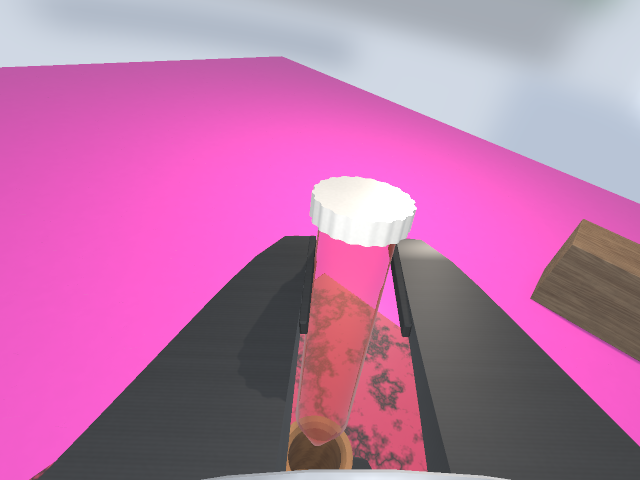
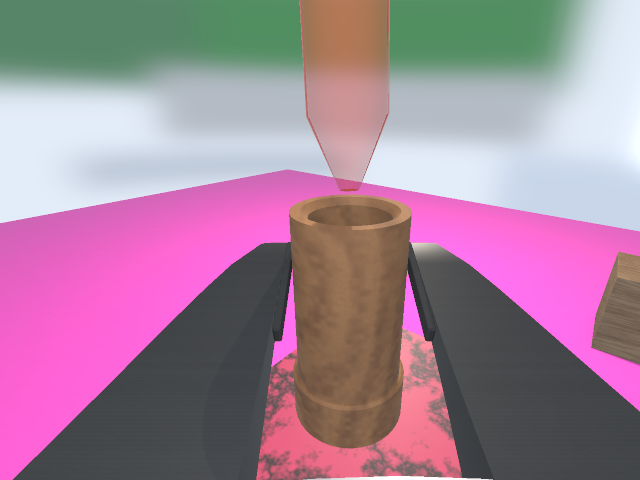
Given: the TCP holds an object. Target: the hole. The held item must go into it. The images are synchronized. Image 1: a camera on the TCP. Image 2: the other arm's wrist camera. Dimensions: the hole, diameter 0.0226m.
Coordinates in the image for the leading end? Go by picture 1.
(317, 439)

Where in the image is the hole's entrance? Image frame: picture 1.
(315, 453)

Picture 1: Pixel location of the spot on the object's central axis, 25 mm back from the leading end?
(324, 404)

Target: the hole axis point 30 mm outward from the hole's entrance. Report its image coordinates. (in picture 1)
(325, 420)

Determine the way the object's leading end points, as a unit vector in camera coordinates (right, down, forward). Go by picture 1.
[-0.13, 0.84, 0.53]

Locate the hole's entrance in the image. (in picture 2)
(350, 209)

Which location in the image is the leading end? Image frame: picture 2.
(349, 189)

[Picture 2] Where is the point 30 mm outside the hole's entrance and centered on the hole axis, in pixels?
(351, 83)

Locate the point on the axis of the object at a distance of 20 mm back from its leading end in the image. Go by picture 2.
(347, 110)

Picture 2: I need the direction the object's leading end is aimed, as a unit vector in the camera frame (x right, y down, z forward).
[0.04, 0.96, 0.28]

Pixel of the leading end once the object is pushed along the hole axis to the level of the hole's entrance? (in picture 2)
(349, 205)

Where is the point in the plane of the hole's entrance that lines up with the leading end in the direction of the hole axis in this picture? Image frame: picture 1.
(315, 444)

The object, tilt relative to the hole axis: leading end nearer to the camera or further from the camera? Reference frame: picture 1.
Nearer

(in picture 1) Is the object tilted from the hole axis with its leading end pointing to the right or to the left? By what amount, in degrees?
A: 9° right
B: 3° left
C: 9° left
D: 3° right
D

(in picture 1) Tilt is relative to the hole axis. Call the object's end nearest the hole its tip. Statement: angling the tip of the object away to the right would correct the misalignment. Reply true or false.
false

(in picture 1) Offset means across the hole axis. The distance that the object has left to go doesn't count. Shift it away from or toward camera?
Toward

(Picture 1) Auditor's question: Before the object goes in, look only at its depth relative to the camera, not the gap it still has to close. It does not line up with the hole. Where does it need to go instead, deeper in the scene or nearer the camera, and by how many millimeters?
Nearer the camera, 4 mm

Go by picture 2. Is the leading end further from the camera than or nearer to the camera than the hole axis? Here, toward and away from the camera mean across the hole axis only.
Further

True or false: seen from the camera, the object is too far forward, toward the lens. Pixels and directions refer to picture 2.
False
